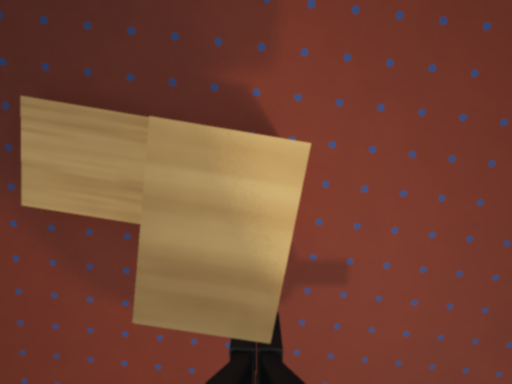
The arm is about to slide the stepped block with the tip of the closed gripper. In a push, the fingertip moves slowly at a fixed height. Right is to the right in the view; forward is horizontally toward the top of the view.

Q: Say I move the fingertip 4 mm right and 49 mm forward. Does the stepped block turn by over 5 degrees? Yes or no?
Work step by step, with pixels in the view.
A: The push goes from [256, 331] to [266, 213].
In the view, it goes mostly up.
The center of mass is at [196, 190].
The push's line passes right of the center of mass.
Pushing up, right of the center of mass, turns it counterclockwise.
Answer: Yes

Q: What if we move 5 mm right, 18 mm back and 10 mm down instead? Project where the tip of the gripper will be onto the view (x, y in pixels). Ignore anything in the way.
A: [268, 351]
